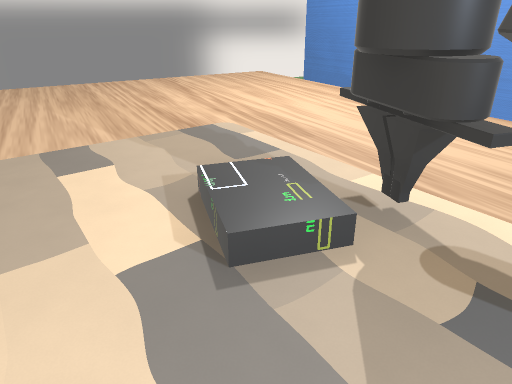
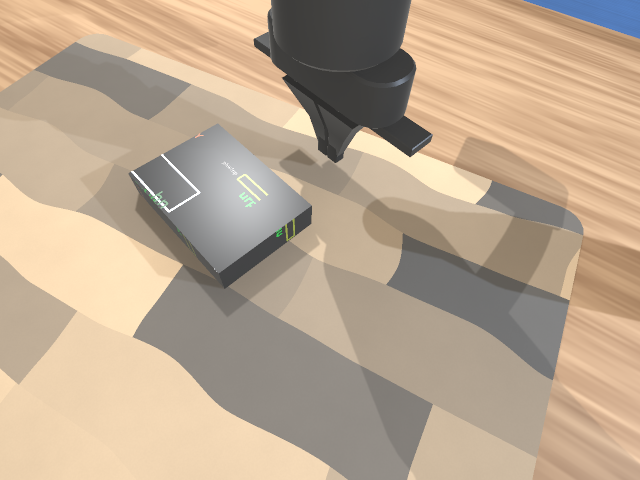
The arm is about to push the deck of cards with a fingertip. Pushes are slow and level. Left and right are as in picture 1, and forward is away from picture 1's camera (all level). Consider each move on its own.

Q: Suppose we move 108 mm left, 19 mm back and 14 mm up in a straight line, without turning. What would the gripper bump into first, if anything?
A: The deck of cards

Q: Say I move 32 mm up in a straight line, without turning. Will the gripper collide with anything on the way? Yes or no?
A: No

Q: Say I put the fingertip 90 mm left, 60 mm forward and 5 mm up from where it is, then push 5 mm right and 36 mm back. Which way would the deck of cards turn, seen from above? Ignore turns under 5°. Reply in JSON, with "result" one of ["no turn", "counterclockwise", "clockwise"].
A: {"result": "no turn"}

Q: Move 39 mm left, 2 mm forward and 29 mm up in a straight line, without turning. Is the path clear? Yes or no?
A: Yes

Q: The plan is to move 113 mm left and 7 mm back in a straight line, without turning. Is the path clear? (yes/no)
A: no

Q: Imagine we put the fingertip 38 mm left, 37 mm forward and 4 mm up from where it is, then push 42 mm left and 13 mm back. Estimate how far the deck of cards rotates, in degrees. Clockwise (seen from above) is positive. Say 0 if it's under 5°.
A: -20

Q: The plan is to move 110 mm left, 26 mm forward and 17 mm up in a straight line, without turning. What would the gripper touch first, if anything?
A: The deck of cards

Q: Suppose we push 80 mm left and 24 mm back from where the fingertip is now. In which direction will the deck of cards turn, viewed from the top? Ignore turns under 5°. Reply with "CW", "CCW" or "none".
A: CW

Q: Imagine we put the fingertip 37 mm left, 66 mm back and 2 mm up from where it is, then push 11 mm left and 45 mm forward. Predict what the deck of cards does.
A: It slides, and turns counterclockwise by about 20° (seen from above).
